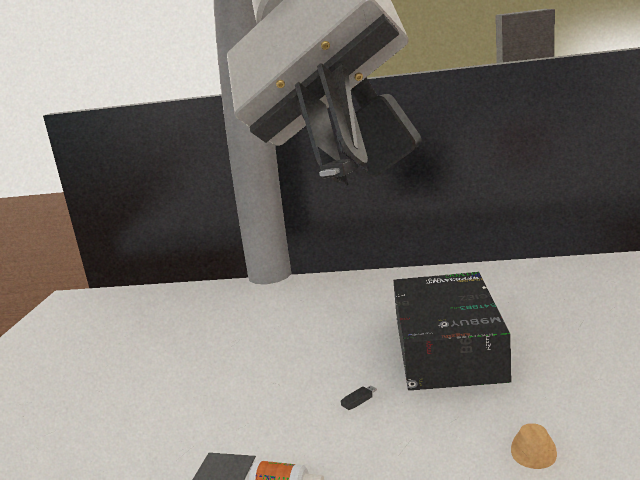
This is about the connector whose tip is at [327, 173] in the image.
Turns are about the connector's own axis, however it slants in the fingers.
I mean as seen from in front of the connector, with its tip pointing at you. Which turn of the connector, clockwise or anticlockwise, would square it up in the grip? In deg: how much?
anticlockwise, 28°
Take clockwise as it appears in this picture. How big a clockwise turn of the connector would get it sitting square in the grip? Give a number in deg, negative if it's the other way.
-28
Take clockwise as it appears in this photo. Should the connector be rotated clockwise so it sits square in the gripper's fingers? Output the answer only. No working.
no
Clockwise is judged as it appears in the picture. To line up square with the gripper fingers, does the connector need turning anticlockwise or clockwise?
anticlockwise
